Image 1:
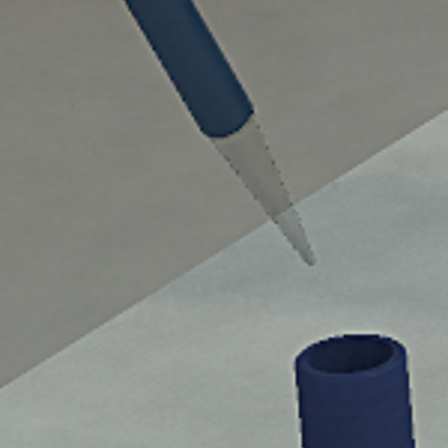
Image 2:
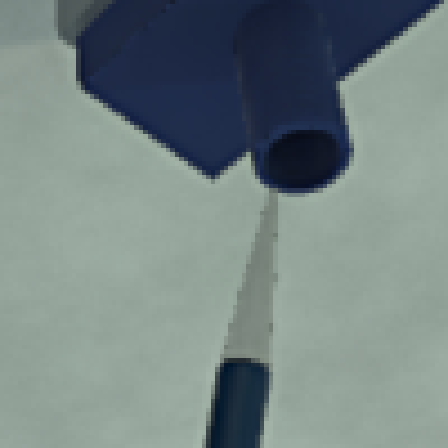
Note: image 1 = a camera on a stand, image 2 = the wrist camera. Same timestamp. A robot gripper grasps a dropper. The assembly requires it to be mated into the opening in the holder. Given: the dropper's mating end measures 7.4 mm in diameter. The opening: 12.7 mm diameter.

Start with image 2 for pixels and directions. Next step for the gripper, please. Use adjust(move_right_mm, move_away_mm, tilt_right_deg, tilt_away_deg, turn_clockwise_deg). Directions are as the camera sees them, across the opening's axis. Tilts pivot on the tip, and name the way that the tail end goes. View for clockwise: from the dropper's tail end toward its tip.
adjust(5.2, 6.6, 18, -17, 0)
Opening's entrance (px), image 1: [350, 355]
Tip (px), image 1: [311, 262]
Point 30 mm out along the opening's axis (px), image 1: [332, 161]
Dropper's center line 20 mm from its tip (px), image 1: [252, 162]
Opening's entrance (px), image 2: [303, 159]
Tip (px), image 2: [274, 190]
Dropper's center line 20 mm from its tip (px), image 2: [253, 315]
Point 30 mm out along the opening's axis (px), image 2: [331, 303]
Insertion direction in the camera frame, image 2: [-0.08, -0.83, 0.56]
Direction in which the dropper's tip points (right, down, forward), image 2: [0.17, -0.96, 0.23]
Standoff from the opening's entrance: 0.0120 m
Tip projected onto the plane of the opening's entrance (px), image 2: [264, 135]
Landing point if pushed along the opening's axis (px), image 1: [318, 338]
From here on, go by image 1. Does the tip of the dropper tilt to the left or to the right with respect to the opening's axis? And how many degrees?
20 deg right
